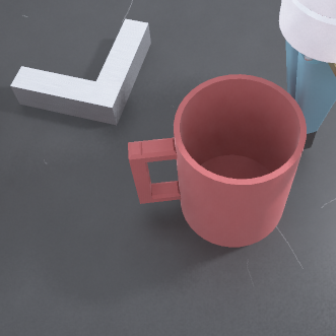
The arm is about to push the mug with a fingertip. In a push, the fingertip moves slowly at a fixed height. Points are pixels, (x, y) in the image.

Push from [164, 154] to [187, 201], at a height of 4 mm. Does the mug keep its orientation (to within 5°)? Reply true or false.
false
